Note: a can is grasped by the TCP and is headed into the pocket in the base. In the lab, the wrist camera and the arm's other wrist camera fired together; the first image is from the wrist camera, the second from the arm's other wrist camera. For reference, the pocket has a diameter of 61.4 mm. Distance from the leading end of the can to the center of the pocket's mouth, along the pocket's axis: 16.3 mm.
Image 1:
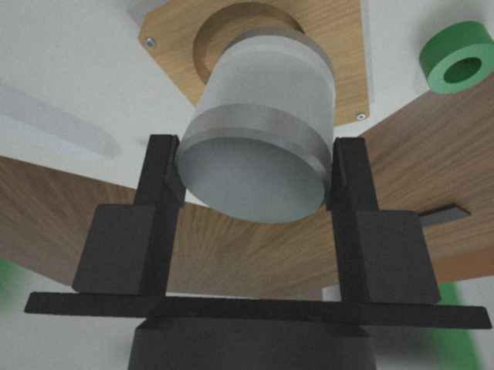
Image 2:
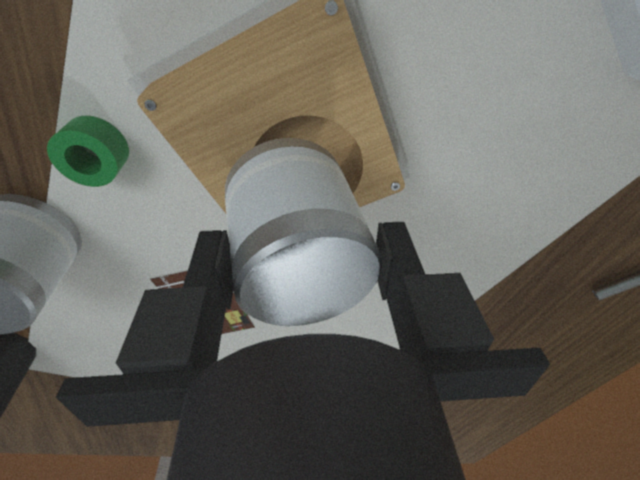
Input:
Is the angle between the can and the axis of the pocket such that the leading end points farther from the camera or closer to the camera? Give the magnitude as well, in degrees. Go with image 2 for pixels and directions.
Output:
Closer, 5 degrees

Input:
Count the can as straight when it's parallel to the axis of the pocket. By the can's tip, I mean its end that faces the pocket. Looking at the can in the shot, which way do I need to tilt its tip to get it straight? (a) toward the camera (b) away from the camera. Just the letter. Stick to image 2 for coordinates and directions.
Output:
b

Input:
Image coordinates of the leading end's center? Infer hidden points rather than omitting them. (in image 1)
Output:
(273, 85)

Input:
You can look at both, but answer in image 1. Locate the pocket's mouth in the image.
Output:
(250, 63)

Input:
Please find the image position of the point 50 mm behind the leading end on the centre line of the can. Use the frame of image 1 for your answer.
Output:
(255, 162)

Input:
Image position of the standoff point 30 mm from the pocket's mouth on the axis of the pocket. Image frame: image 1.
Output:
(249, 105)

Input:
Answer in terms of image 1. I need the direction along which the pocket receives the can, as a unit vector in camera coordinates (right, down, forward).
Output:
[0.03, -0.88, 0.47]

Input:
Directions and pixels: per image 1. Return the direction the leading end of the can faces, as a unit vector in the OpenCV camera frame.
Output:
[0.20, -0.82, 0.54]

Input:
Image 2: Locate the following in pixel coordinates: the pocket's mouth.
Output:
(306, 170)

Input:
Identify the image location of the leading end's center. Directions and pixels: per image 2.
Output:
(284, 188)

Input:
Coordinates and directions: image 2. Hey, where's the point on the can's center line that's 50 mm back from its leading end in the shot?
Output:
(305, 262)

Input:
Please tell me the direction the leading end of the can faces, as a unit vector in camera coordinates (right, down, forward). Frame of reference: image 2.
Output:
[-0.24, -0.71, 0.66]

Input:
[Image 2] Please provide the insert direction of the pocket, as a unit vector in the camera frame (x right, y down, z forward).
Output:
[-0.07, -0.66, 0.75]

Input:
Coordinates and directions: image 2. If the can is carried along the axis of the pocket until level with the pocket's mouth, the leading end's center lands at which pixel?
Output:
(284, 171)

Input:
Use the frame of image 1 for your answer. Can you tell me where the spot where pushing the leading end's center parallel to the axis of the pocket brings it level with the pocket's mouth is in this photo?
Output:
(273, 63)
